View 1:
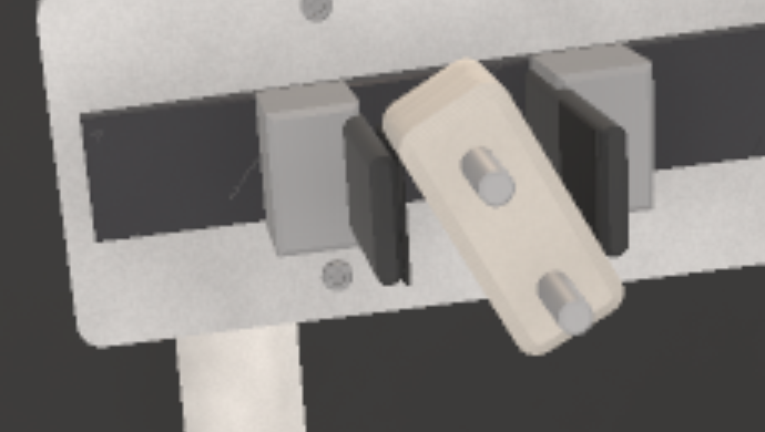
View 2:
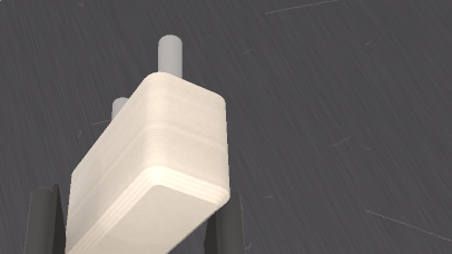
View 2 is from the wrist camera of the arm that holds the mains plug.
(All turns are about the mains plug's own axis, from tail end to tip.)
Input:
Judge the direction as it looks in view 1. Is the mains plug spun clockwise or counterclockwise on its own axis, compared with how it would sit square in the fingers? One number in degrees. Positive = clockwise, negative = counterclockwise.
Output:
-28
